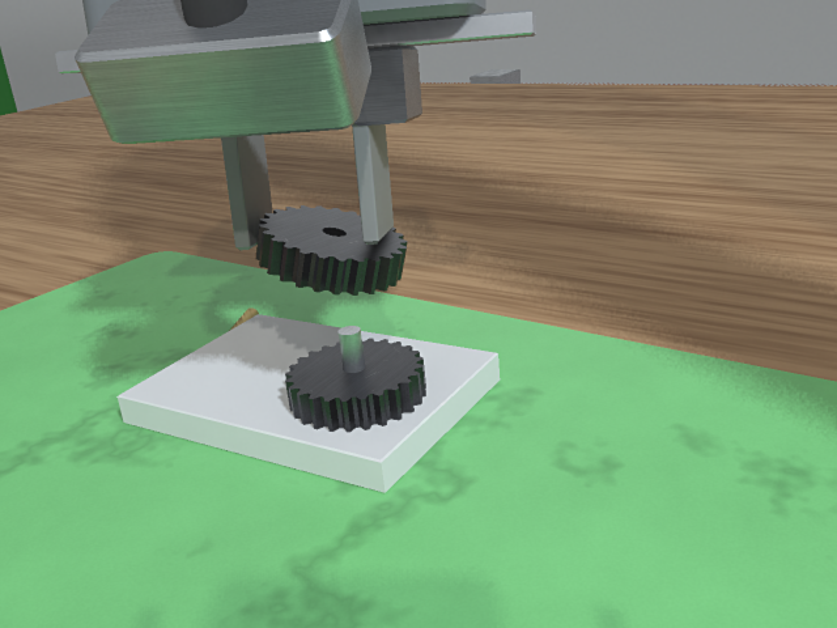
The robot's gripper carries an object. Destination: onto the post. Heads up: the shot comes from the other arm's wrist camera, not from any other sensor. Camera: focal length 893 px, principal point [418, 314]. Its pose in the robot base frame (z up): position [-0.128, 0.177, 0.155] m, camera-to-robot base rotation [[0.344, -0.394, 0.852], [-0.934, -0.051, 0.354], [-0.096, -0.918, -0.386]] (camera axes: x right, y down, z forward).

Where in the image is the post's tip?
[349, 330]
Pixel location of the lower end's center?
[329, 264]
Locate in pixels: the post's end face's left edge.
[338, 332]
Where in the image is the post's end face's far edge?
[348, 326]
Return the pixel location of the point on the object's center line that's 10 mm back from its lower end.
[334, 232]
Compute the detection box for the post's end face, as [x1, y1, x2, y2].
[337, 325, 360, 335]
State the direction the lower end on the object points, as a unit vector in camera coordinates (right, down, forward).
[-0.18, 0.89, 0.41]
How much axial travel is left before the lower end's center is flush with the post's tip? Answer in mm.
22.1 mm
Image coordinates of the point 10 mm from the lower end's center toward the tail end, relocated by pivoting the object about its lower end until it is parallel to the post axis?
[324, 232]
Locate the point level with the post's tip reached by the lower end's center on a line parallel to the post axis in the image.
[339, 331]
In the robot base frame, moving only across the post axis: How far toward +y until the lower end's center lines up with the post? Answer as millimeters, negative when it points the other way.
-2.8
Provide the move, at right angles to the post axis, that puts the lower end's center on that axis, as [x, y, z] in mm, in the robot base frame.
[1.4, -2.8, 0.0]
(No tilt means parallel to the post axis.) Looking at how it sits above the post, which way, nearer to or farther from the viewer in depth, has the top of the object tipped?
Toward the viewer
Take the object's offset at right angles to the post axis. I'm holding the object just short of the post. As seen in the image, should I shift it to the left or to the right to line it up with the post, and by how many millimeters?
To the right, 3.1 mm
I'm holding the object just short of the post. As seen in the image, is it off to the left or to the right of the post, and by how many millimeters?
To the left, 3.1 mm
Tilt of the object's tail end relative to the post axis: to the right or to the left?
right
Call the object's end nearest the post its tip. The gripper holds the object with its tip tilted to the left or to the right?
The tip is tilted to the left.
